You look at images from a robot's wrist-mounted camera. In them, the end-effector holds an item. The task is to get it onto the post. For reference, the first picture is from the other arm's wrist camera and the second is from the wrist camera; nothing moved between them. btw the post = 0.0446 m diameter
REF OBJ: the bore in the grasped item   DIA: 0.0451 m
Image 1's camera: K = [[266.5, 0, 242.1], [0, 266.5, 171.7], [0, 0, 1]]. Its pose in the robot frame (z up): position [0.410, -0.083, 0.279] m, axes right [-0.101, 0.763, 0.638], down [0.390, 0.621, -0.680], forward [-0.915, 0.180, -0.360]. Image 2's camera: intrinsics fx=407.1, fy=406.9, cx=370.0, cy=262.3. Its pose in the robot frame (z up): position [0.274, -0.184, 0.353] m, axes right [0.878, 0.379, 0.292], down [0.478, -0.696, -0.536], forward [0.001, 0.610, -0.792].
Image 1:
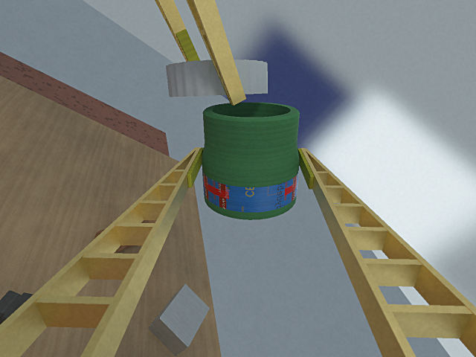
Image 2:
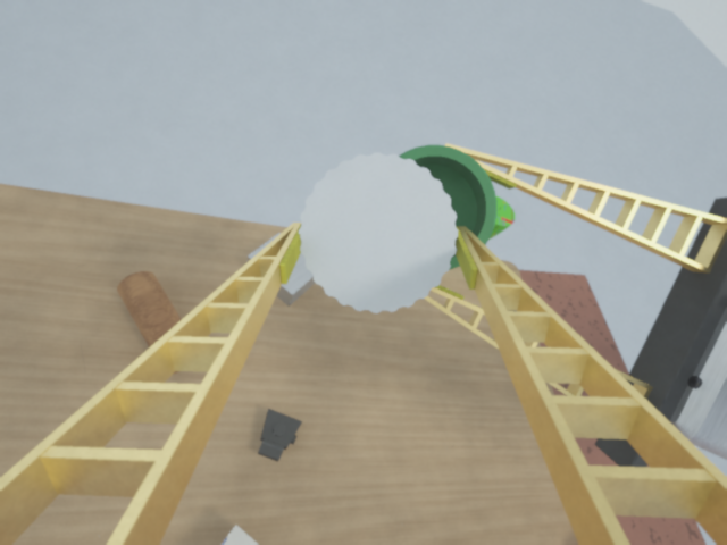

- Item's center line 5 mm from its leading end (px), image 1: (218, 84)
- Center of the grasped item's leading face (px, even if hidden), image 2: (381, 235)

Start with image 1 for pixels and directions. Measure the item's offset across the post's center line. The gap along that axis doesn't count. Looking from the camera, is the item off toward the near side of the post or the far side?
Far side

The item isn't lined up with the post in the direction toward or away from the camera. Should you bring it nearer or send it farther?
Nearer
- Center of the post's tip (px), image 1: (250, 109)

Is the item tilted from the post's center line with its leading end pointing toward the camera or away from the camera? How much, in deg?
Toward, 6.8 degrees

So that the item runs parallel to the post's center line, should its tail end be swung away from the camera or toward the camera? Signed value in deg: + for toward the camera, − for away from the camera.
+6.8

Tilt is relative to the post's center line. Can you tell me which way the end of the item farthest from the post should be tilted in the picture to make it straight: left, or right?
Right
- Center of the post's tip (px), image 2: (433, 208)
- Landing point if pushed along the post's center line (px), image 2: (381, 235)

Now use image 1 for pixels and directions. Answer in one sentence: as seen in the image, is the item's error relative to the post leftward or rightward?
Its error is leftward.

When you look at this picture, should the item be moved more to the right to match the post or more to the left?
right
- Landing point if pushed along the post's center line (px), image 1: (219, 104)
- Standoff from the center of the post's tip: 4.7 mm
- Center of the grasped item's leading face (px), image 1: (219, 94)
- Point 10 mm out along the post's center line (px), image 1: (251, 86)
